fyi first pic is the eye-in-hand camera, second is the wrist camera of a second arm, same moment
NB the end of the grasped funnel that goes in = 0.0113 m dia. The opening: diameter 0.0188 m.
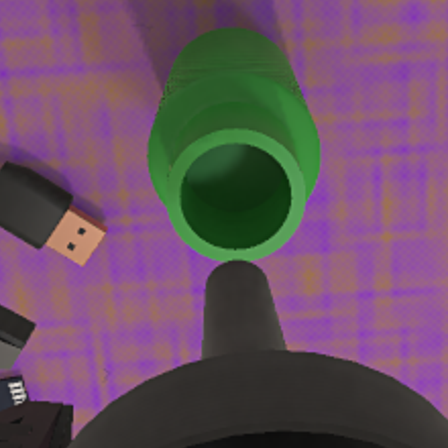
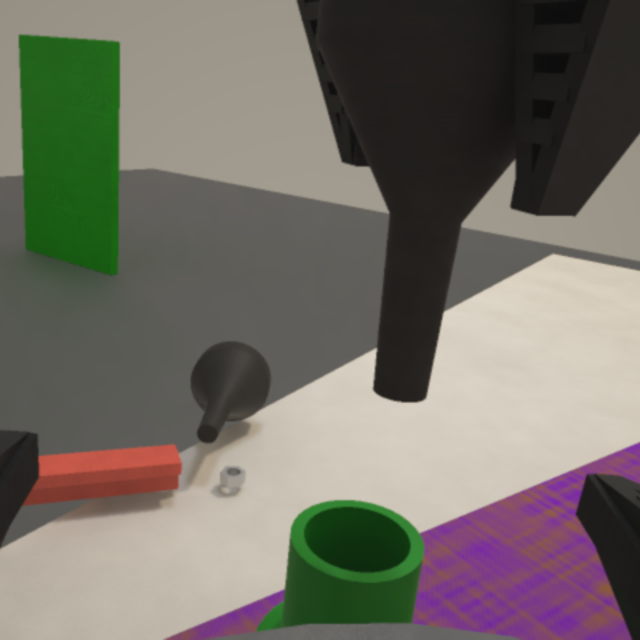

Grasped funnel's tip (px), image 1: [237, 288]
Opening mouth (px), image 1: [235, 197]
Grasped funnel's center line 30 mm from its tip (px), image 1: [249, 404]
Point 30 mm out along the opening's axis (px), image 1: [238, 264]
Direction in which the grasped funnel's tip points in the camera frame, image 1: [-0.06, -0.38, 0.92]
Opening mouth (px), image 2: [357, 537]
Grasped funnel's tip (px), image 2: [399, 392]
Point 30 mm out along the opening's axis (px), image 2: [378, 380]
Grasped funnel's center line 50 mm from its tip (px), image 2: [446, 78]
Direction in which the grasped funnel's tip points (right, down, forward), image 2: [-0.11, 0.96, 0.27]
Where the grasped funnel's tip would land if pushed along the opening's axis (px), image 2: [379, 530]
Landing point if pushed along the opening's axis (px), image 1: [235, 225]
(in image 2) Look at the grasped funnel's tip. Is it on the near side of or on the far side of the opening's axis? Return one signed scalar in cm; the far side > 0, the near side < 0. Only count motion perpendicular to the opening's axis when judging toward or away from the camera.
0.3
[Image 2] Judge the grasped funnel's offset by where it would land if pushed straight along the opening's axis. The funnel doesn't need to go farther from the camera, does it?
No, it doesn't.
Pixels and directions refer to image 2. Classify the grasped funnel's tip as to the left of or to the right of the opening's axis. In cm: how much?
Right, 0.4 cm
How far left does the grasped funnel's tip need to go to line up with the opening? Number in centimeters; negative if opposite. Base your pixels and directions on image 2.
0.4
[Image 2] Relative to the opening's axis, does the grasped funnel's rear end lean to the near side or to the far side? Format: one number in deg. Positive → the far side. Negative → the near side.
3
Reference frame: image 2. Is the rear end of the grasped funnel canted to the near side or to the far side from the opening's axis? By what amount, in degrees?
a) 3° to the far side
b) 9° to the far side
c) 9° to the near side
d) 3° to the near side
a
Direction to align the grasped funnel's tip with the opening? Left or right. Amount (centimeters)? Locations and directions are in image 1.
0.0 cm
